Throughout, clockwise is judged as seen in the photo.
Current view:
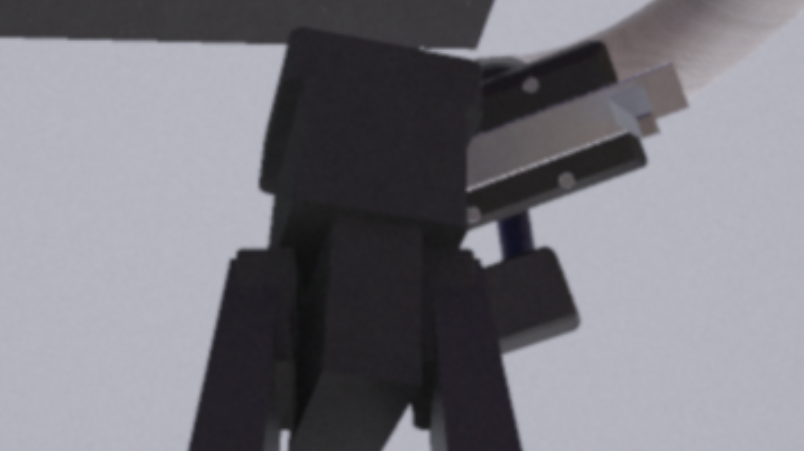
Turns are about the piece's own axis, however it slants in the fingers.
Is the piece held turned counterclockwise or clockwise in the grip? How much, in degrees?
Clockwise, 12.3 deg

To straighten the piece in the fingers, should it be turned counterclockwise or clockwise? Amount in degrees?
Counterclockwise, 12.3 deg
